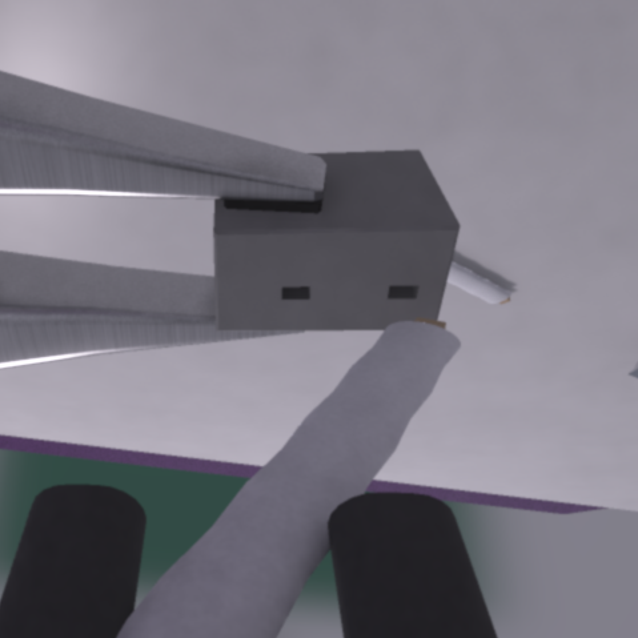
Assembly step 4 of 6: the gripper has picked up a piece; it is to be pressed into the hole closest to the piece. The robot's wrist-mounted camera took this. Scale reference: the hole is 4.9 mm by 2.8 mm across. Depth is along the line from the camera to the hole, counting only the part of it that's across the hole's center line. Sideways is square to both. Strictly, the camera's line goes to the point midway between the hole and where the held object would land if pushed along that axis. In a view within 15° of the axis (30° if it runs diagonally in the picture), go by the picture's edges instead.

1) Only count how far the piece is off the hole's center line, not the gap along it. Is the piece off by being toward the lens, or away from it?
Away from the lens, 4.7 mm.

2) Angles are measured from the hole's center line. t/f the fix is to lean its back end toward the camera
false

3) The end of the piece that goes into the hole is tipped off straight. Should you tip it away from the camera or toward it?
toward

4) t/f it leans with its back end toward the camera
true

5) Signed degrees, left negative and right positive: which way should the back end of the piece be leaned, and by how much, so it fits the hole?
+21°

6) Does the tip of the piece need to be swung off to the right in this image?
No.

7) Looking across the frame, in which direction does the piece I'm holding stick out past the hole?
To the right.
